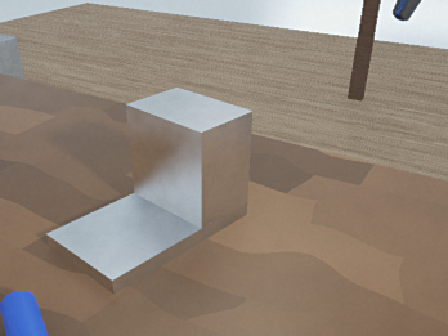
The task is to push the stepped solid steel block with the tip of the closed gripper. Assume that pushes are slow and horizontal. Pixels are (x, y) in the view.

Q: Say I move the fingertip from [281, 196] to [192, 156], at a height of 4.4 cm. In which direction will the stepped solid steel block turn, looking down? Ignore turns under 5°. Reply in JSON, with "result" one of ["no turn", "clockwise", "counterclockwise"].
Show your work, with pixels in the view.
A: In the view, it goes mostly left.
The center of mass is at [178, 174]. Projected to the push's height, it's at [177, 150].
The push's line passes through the center of mass.
Pushing left, through the center of mass, slides it with almost no turn.
Answer: {"result": "no turn"}
